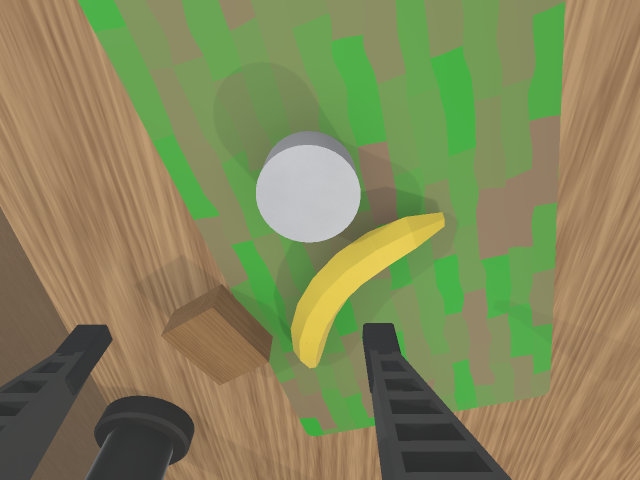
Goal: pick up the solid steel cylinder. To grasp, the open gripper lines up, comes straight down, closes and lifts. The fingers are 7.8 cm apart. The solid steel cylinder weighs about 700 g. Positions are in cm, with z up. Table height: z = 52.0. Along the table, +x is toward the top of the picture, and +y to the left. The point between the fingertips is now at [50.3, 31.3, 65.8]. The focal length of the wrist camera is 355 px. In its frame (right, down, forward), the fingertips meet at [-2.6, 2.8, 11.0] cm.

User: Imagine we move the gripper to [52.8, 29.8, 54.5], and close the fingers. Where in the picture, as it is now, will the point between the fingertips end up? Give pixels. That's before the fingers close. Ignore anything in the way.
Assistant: [300, 150]

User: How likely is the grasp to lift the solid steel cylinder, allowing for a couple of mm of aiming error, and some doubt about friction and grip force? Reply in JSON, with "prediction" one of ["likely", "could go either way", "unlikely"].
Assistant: {"prediction": "unlikely"}
